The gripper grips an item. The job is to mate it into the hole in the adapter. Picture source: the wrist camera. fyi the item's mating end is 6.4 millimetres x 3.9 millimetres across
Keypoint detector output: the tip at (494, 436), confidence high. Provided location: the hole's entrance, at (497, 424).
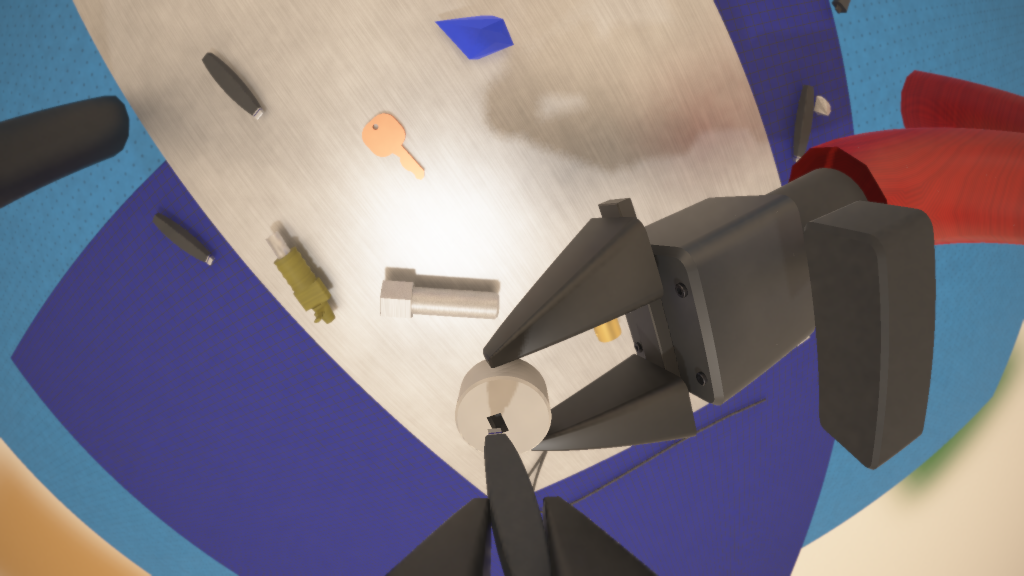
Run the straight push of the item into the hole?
No. Swing the item's back end 8 degrees to the left and 5 degrees further from the camera, pivoting on its tip. Turn it 19 degrees anticlockwise, as seen from its back end. Move the item 0.9 mm to the right. Then slide it straight in.
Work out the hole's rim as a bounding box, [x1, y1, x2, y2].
[486, 412, 509, 435]
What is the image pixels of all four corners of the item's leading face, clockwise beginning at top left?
(488, 429), (499, 427), (500, 443), (489, 444)
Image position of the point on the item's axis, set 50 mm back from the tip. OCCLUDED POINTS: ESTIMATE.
(522, 549)
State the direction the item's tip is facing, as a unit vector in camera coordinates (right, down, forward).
[-0.15, -0.16, 0.98]
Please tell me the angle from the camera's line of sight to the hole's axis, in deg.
33 degrees
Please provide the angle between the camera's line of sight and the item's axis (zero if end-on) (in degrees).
30 degrees
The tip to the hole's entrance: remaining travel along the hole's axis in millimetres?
6.9 mm
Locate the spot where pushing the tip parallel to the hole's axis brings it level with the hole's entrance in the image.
(495, 424)
